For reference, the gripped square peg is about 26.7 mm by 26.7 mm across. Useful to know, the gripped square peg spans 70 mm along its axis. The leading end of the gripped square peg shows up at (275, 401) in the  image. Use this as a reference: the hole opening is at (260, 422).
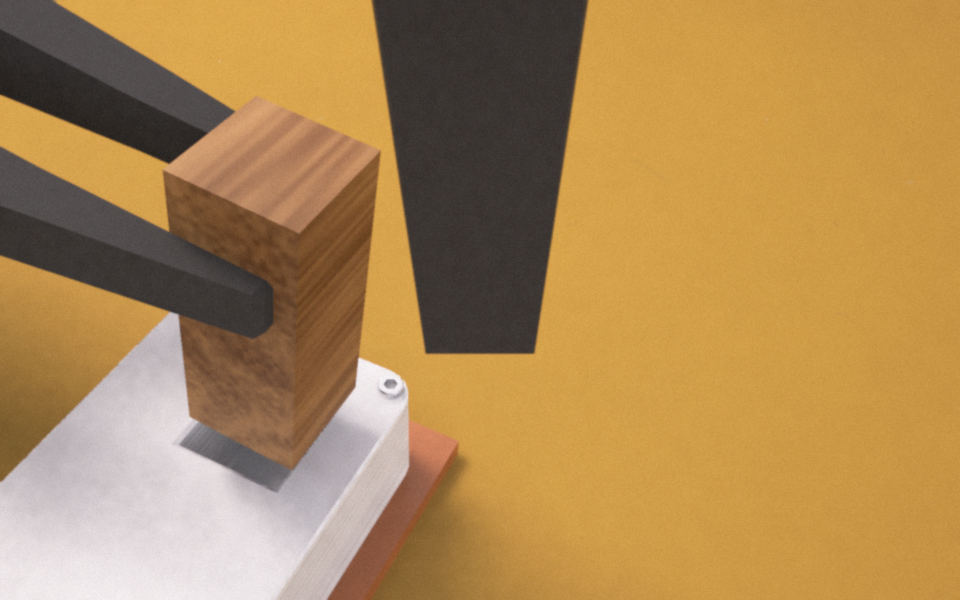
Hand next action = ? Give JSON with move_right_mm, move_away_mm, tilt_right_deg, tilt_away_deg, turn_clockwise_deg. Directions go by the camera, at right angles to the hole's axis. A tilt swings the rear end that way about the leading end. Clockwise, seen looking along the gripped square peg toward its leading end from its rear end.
{"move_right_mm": -4.2, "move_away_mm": 4.2, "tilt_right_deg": -6, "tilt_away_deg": 3, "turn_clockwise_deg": 0}
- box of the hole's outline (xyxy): [177, 363, 339, 488]
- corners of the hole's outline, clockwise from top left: (246, 363), (339, 402), (275, 488), (177, 442)
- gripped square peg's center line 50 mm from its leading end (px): (275, 243)
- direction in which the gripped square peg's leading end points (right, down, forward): [-0.16, 0.68, 0.72]
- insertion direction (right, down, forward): [-0.05, 0.69, 0.72]
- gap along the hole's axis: 11.8 mm
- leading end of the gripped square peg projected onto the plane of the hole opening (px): (280, 432)
